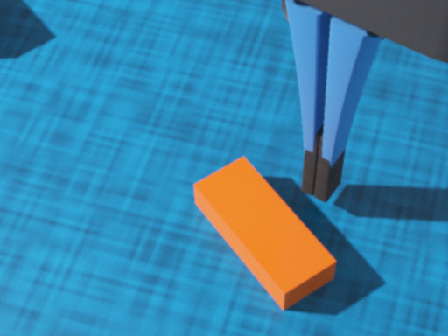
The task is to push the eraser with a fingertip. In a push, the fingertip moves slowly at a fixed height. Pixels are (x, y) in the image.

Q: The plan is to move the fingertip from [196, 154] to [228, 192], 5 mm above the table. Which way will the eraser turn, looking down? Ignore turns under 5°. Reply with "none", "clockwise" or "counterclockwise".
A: none
